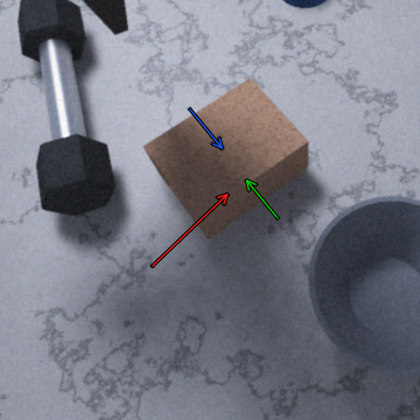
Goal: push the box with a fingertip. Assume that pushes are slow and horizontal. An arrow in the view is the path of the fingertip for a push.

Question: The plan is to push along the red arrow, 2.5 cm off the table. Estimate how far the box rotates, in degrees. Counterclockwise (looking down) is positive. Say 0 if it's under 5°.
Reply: 14
